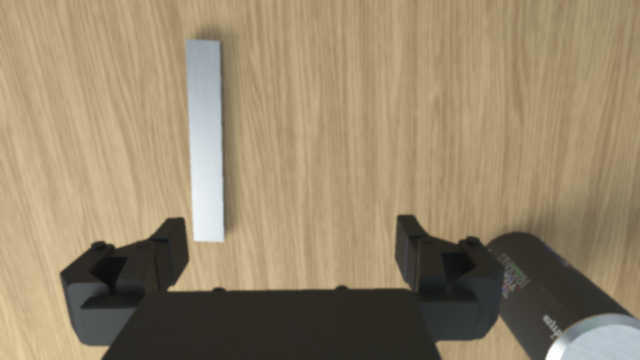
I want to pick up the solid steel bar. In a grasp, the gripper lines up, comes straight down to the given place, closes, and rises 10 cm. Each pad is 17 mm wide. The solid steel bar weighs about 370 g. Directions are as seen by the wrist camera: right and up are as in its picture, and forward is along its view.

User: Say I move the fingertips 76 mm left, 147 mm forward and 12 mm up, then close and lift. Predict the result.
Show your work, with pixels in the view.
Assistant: Open fingertips: (151, 196) and (262, 195)
Their height above the table: 17 mm
Way in: clear.
Between the pads: nothing. They close 4 mm short of it.
Answer: The fingers miss it, and close on air.

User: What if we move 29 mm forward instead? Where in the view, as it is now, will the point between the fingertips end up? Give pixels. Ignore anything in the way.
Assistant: (295, 229)
